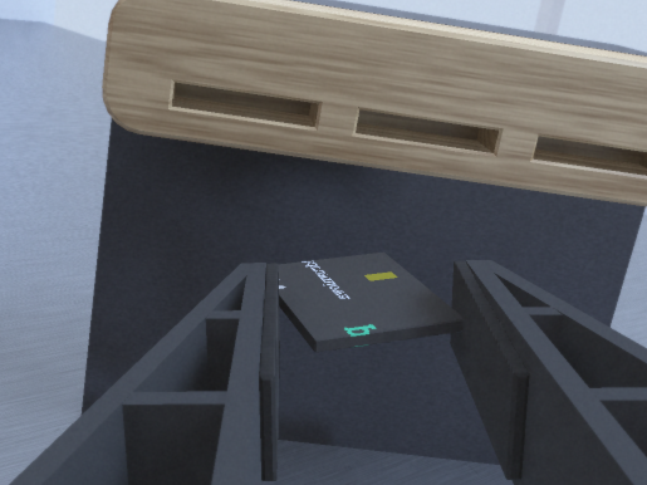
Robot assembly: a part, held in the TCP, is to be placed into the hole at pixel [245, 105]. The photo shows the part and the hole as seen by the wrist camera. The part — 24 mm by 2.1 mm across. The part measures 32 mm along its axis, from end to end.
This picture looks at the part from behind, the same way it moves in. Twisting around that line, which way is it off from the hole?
Counterclockwise.

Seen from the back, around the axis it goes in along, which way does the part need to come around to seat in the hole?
Clockwise

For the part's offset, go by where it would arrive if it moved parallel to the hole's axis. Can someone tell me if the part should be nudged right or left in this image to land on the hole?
It should be nudged left.

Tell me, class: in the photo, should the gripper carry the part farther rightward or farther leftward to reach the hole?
It should carry it farther leftward.

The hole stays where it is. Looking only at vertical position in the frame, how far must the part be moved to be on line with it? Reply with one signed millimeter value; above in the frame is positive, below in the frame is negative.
+26.9 mm

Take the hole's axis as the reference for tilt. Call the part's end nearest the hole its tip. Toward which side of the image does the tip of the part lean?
Left

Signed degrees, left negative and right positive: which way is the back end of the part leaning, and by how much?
+13.4°
